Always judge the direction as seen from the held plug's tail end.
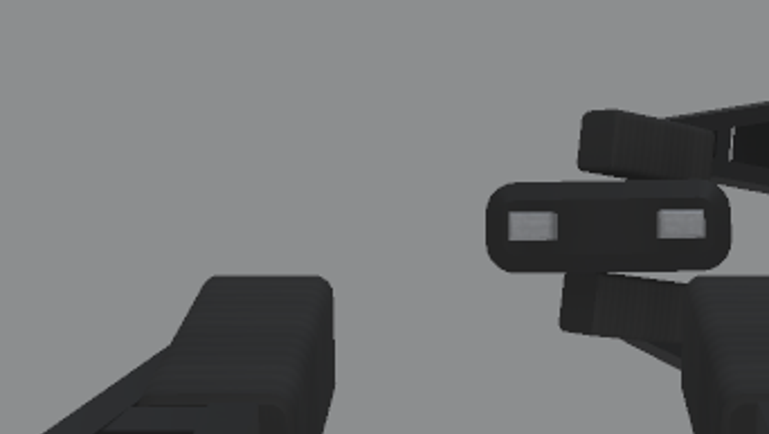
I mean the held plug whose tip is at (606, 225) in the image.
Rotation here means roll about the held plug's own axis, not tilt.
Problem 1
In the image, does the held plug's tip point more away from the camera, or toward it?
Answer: toward
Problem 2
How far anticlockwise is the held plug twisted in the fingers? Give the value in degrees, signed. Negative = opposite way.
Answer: -8
